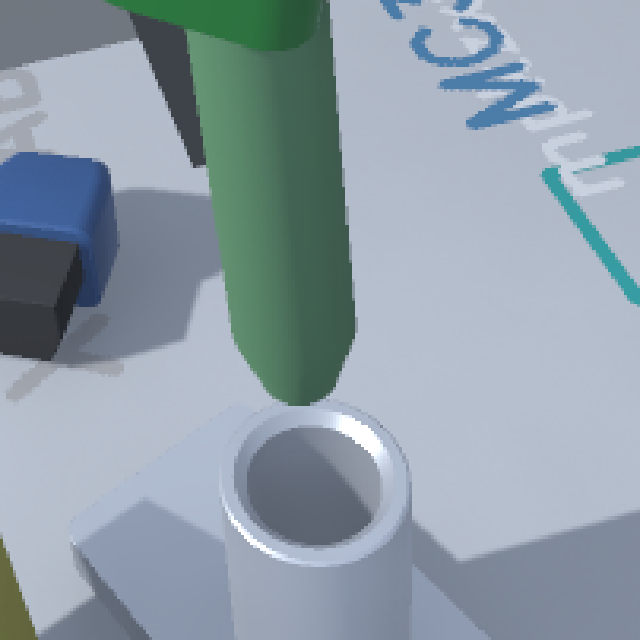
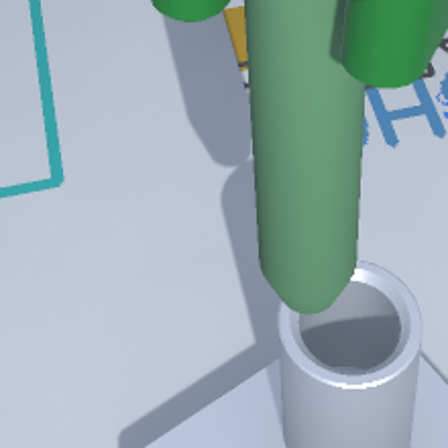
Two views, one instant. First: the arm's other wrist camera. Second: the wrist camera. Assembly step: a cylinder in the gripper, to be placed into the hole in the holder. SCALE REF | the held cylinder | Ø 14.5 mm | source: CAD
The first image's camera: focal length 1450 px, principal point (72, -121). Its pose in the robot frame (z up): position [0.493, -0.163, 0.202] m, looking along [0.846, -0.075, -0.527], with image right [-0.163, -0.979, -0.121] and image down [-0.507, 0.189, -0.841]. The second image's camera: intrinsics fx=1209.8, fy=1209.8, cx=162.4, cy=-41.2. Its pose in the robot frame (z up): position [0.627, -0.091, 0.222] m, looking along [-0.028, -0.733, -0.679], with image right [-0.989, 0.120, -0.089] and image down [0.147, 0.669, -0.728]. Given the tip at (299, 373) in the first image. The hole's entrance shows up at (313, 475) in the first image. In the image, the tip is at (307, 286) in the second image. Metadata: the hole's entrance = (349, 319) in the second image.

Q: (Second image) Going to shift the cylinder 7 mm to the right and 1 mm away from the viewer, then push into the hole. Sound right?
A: No. Tilt the cylinder's top 2.2° away from the viewer, pivoting on its tip. Then make that move, and slide it straight in.
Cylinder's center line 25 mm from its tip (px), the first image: (281, 226)
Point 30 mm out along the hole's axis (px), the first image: (304, 304)
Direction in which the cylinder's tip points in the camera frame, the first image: [0.16, 0.83, 0.53]
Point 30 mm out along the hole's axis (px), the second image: (352, 209)
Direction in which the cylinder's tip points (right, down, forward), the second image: [0.09, 0.70, 0.71]
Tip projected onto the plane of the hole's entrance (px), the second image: (308, 322)
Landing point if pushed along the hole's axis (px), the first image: (302, 429)
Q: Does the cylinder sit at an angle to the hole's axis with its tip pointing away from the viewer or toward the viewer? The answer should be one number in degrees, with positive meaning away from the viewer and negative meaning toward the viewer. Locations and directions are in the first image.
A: 0.4
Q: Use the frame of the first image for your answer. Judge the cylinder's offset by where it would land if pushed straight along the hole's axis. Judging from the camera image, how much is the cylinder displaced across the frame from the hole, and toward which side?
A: 1 mm toward the left
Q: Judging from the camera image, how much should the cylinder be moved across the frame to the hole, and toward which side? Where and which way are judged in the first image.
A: 1 mm toward the right
